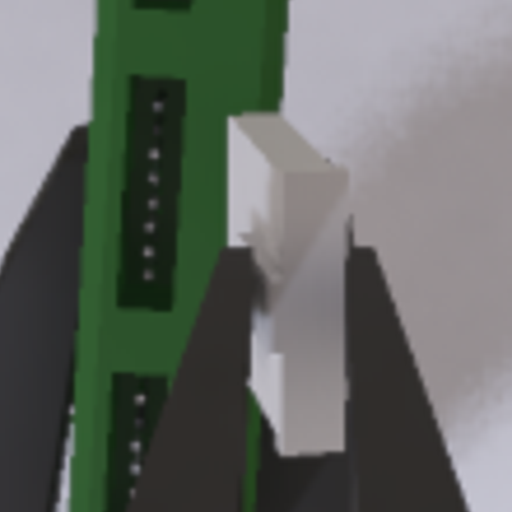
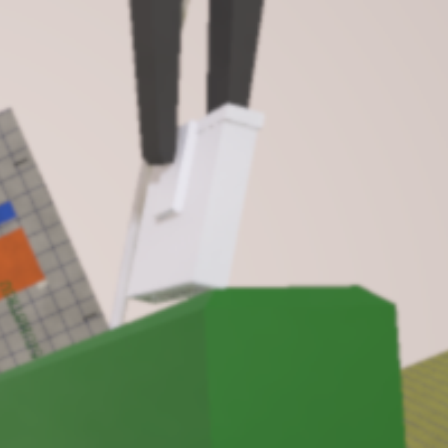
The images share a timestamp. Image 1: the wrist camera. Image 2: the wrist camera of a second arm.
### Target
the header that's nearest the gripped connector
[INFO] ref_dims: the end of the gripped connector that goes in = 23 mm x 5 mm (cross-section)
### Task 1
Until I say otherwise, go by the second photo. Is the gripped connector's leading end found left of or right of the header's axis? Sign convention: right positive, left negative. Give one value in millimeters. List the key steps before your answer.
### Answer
Leading end at (172, 294), header at (101, 343)
Gap along the axis ≈ 6.8 mm
Pushed straight in, it lands at (175, 341)
Its miss has a component of 73.7 px right
Scale that way ≈ 7.09 px/mm
Offset = 73.7 / 7.09 = 10.4 mm
Final answer: +10.4

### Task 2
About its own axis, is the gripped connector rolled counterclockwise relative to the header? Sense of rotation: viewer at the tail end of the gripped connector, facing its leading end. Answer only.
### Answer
Yes
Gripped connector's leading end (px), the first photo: (253, 230)
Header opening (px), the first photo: (151, 194)
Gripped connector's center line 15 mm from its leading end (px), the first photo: (288, 278)
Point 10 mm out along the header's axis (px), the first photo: (142, 216)
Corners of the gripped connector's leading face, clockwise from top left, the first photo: (228, 115), (279, 112), (278, 342), (228, 346)
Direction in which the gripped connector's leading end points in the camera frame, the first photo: [-0.23, -0.18, 0.96]
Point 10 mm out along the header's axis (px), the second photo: (98, 275)
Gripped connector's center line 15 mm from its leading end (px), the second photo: (192, 194)
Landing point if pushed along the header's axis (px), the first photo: (255, 214)

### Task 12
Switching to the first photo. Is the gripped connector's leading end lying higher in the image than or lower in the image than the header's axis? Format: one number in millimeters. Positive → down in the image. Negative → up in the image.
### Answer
+2.1

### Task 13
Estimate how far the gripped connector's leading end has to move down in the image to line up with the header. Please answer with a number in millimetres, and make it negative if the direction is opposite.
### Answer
-2.1
